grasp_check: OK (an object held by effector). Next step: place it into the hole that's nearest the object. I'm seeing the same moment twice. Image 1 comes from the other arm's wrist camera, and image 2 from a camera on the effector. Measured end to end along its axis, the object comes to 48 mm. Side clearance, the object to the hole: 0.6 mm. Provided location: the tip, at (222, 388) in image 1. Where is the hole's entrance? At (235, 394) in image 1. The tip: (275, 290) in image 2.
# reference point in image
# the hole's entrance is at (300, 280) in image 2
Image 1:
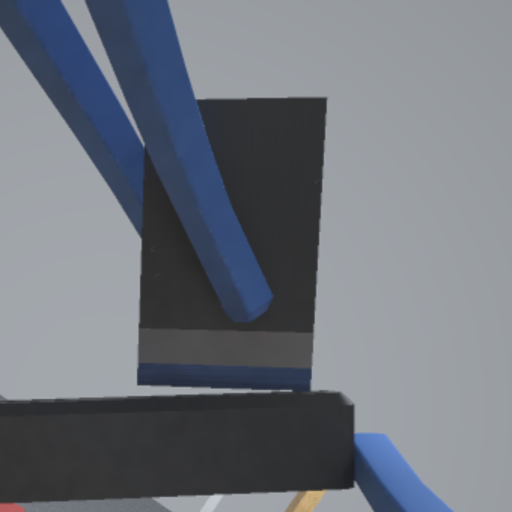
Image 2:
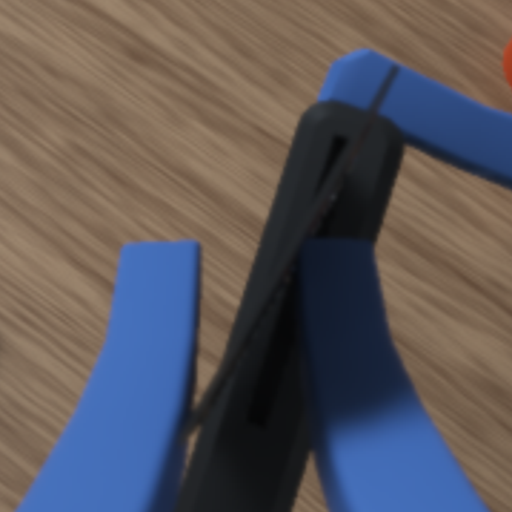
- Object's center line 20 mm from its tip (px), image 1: (227, 271)
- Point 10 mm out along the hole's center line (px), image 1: (234, 335)
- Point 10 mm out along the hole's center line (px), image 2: (299, 278)
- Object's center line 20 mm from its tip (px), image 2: (280, 278)
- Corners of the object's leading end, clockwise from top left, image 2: (341, 168), (348, 172), (208, 416), (201, 412)
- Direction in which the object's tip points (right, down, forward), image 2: [-0.01, 0.14, 0.99]
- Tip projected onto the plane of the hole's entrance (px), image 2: (276, 291)
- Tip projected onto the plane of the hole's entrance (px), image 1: (222, 393)
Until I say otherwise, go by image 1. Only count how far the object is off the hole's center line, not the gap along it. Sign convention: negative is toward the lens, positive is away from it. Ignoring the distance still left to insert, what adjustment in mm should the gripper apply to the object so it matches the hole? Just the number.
-2
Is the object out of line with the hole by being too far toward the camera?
No
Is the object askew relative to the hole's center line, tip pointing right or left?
Left
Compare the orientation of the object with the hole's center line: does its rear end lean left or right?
Right
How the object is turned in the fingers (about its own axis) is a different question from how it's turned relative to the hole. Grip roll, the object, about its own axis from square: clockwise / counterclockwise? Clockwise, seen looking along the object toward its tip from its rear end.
Clockwise
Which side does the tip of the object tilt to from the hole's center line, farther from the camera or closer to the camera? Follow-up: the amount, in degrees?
1° farther
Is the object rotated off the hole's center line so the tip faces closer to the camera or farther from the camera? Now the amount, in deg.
1° farther
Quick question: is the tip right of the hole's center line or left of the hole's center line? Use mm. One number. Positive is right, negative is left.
-2
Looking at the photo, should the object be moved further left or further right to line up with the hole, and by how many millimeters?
Further right, 2 mm
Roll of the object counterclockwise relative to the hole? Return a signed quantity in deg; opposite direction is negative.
-12
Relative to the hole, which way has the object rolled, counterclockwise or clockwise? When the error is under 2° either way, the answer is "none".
Clockwise
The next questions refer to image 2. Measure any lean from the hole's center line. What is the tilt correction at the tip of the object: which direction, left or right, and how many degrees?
Right, 3°
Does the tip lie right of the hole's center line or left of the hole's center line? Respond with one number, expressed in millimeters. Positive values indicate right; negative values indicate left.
-3
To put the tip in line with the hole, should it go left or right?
Right
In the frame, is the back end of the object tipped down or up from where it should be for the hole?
up
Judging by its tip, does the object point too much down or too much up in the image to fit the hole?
down
